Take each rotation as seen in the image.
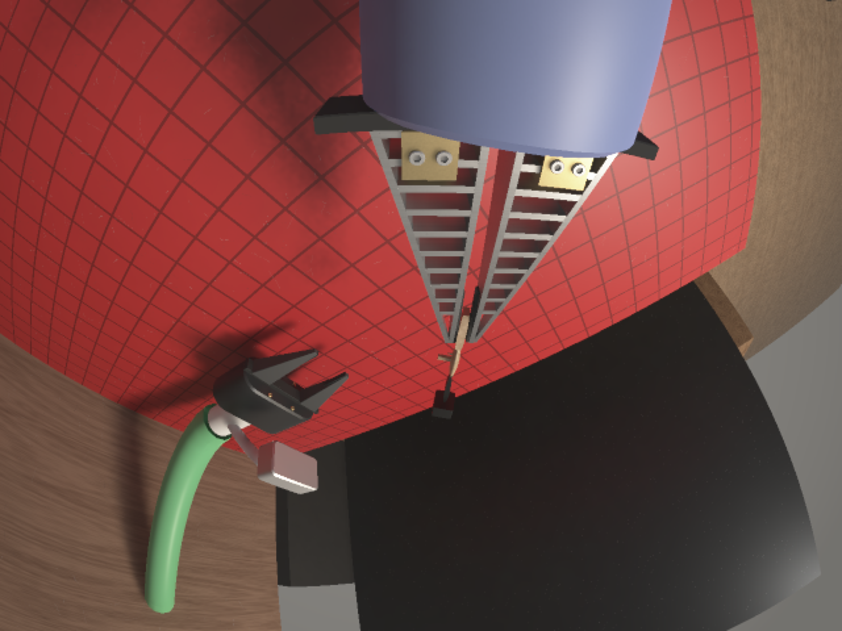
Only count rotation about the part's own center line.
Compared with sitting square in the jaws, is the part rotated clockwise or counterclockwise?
Clockwise
